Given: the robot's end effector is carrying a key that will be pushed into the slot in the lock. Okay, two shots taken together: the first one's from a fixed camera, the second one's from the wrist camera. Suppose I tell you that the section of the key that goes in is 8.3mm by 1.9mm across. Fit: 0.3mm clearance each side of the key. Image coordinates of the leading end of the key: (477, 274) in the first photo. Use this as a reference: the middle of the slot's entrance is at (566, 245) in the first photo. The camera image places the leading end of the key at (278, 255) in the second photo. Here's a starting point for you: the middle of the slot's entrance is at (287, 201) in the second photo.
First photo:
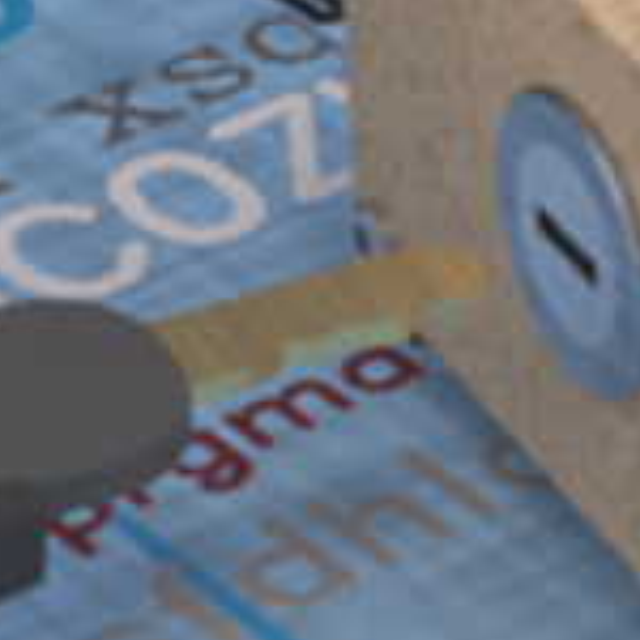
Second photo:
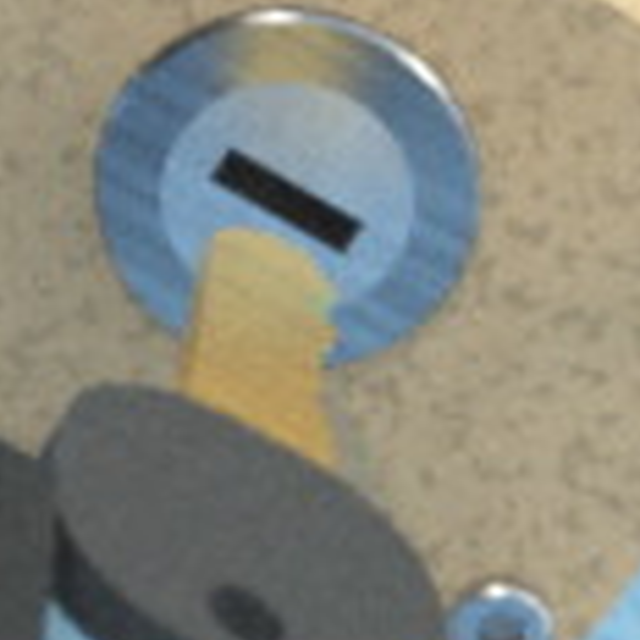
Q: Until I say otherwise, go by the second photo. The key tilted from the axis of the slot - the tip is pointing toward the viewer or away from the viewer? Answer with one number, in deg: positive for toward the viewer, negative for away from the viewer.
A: 0
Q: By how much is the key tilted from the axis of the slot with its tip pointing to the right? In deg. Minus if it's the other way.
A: 0
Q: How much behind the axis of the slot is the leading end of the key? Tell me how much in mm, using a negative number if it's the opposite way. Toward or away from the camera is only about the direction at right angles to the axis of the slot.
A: 0.2
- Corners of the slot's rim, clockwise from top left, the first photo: (536, 199), (596, 262), (597, 292), (536, 229)
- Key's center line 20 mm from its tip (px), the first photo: (203, 356)
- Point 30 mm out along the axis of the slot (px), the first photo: (158, 369)
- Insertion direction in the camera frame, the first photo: [0.87, -0.26, 0.43]
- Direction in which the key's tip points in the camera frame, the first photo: [0.87, -0.25, 0.42]
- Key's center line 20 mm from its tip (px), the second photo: (255, 432)
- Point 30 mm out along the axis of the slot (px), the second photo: (257, 464)
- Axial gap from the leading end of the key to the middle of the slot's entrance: 6.7 mm
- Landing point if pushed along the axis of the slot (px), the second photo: (283, 204)
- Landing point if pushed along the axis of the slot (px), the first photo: (566, 248)
